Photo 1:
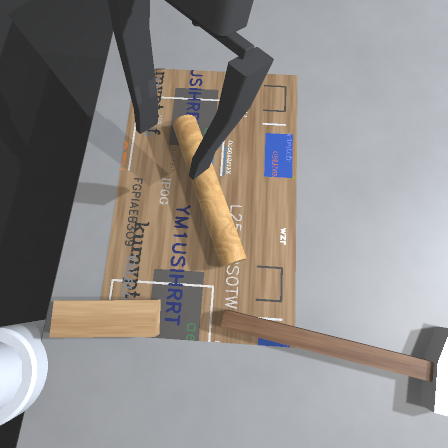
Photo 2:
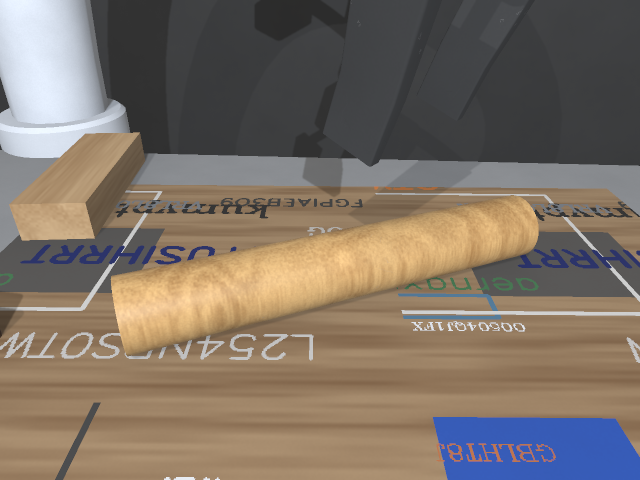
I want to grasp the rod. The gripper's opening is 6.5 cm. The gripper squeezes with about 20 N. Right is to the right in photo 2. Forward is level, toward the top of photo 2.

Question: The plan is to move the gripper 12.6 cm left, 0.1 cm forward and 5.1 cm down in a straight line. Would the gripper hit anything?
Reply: No
